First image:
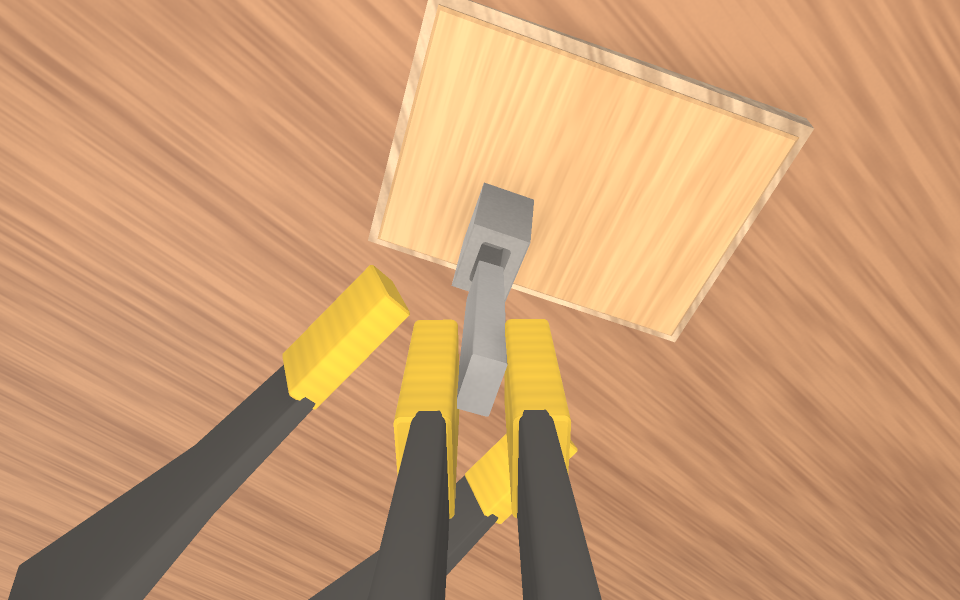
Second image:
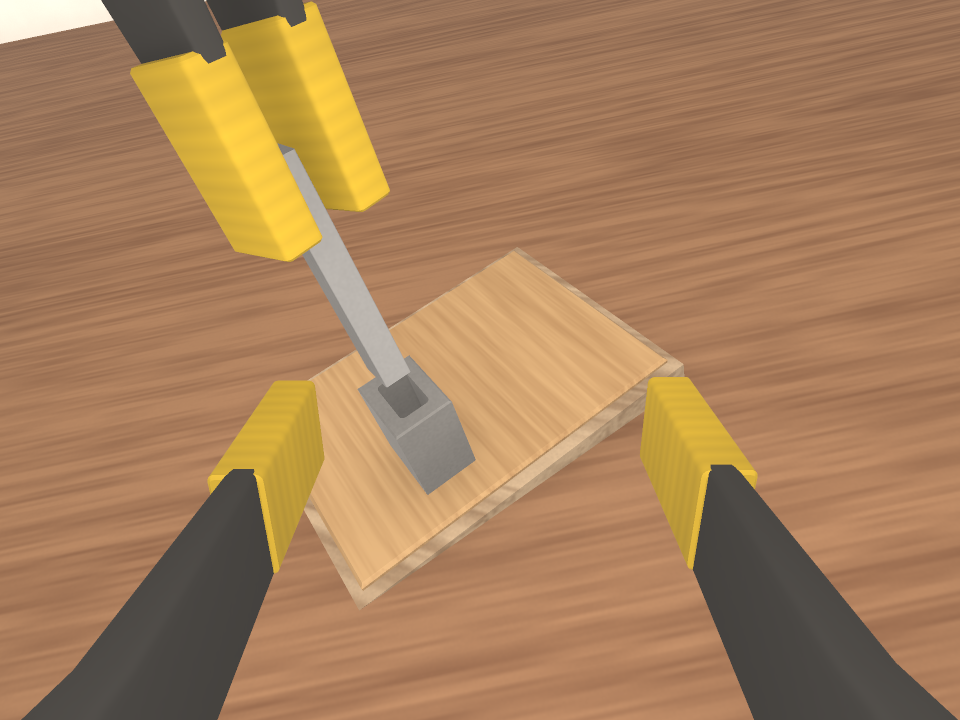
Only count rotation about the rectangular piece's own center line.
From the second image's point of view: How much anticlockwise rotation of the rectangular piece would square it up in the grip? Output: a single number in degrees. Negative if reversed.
18

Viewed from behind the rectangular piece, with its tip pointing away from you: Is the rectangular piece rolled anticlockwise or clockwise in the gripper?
clockwise

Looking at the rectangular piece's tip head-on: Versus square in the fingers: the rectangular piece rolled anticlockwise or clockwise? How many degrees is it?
18° anticlockwise

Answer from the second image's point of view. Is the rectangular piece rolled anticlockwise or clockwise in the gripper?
clockwise
